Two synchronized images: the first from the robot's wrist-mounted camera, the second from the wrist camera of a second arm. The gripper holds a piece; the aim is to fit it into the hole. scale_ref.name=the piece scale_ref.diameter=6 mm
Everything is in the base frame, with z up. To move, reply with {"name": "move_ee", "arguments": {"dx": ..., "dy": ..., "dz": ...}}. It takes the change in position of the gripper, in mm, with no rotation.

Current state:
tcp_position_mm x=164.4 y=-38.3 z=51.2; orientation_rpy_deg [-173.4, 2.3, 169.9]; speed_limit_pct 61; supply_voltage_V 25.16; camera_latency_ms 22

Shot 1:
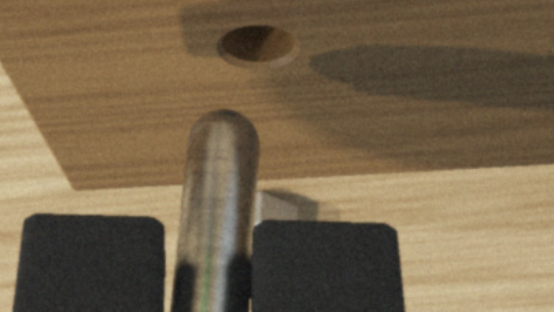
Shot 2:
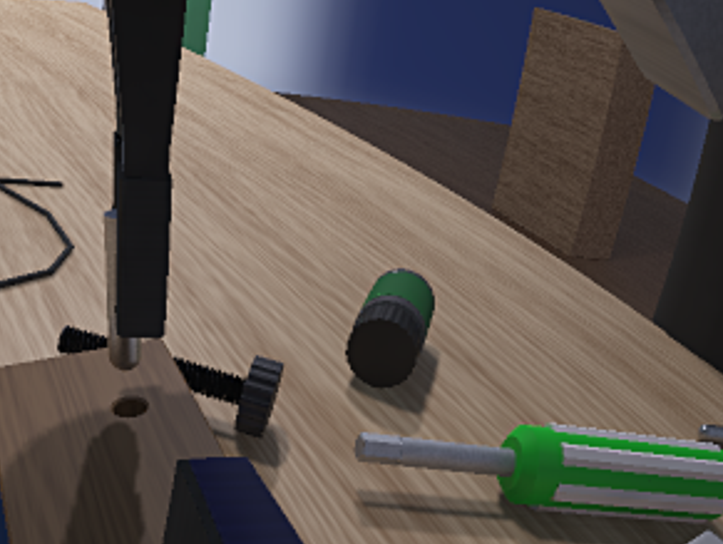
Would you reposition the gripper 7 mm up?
{"name": "move_ee", "arguments": {"dx": 0.0, "dy": 0.0, "dz": 7.0}}
